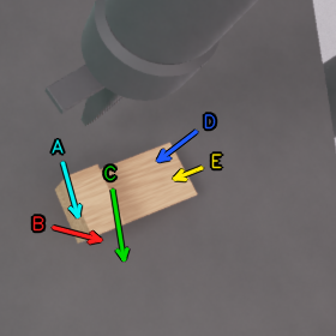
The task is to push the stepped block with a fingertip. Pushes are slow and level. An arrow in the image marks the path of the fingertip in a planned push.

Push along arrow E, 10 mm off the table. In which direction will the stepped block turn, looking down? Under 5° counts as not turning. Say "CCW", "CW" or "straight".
straight
